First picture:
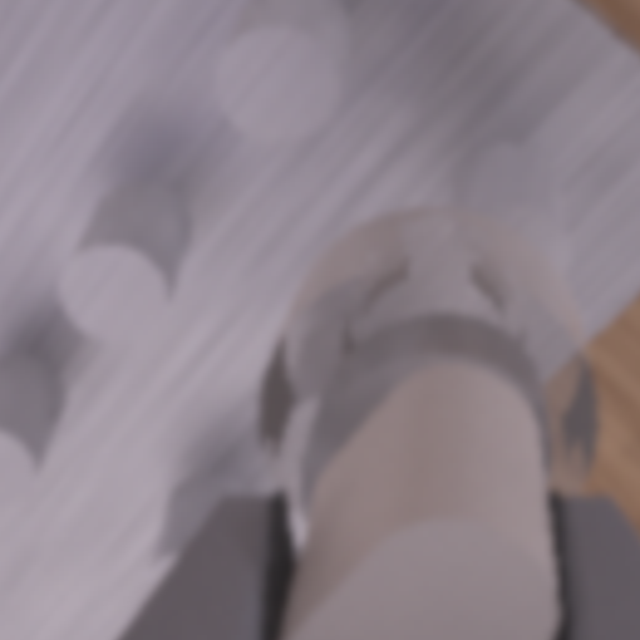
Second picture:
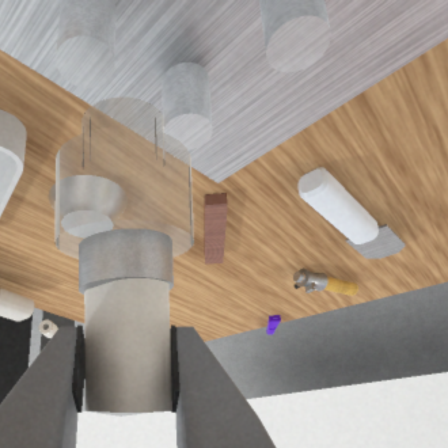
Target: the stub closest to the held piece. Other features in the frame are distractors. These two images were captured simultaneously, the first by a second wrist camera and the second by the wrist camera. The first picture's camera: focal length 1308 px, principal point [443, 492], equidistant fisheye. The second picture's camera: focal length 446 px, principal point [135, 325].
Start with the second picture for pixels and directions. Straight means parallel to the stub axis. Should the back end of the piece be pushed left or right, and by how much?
Left, 2°

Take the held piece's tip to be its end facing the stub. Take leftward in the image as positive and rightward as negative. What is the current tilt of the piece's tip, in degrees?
2°

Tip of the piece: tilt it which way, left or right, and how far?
2° to the right

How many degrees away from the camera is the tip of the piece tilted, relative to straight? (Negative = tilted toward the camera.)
-11°

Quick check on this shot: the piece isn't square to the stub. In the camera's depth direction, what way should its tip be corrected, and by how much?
Away from the camera, 11°

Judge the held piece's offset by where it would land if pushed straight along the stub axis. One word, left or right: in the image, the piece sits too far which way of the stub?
right

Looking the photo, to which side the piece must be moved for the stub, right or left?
Left
